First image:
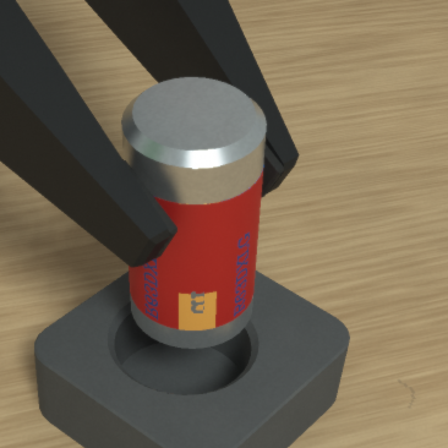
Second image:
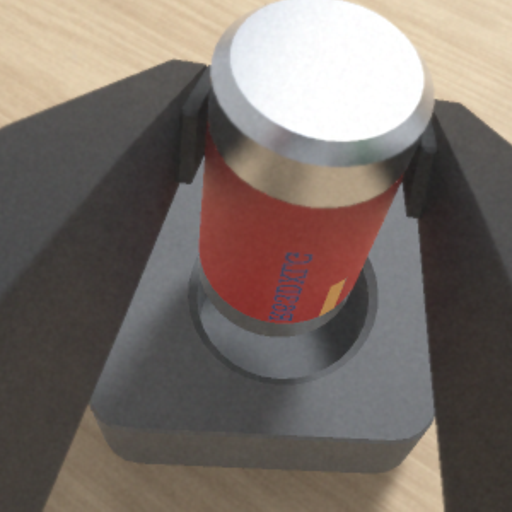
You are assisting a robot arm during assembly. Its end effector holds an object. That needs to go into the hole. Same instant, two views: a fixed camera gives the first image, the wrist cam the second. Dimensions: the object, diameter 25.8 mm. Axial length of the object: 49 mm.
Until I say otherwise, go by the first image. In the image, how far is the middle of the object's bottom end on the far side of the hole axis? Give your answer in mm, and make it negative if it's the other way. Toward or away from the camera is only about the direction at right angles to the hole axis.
1
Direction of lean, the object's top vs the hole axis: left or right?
left
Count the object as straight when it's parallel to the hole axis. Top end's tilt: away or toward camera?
toward
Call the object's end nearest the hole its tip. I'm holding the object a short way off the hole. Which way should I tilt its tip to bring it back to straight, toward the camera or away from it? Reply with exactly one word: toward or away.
toward
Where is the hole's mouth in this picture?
[183, 339]
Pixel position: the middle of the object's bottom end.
[191, 310]
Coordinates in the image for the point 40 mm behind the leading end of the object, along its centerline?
[193, 155]
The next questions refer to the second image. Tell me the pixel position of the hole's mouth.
[284, 287]
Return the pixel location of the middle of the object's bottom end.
[276, 265]
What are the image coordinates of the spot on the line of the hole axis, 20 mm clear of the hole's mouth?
[293, 228]
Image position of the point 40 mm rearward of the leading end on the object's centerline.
[315, 112]
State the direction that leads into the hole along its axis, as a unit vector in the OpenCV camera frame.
[-0.11, 0.65, 0.75]
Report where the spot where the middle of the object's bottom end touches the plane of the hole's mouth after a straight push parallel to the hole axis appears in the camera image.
[274, 285]
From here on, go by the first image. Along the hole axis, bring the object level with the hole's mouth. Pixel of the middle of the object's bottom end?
[189, 335]
